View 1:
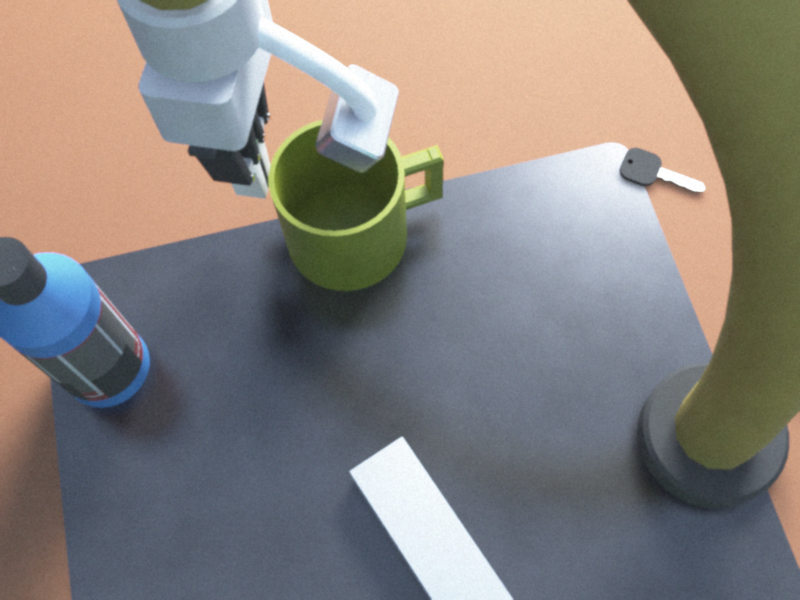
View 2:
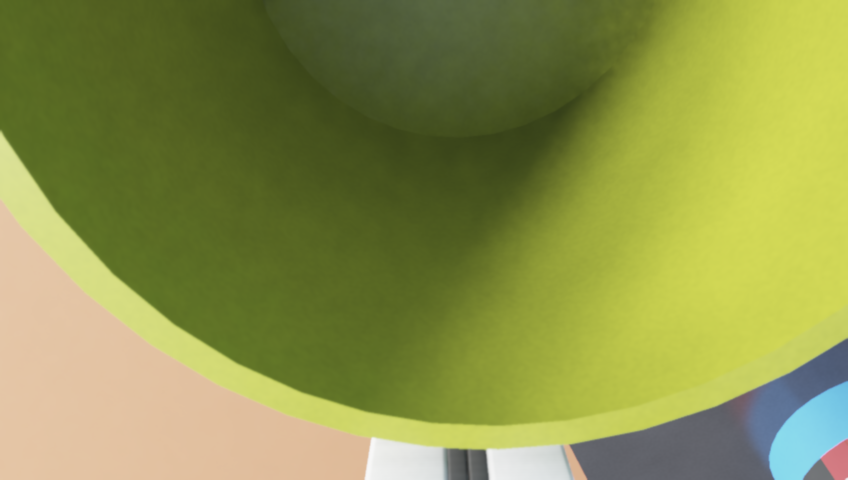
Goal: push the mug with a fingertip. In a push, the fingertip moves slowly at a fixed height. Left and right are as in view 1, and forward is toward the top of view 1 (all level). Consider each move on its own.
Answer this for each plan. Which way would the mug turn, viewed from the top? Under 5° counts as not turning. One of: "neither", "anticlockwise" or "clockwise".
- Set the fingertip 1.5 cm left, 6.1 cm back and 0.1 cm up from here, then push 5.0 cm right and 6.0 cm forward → clockwise
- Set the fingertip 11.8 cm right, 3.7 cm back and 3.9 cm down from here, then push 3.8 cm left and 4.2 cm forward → anticlockwise
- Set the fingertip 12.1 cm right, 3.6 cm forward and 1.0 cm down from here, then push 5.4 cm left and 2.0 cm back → anticlockwise
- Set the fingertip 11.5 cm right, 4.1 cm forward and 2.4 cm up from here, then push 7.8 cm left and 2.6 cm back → anticlockwise
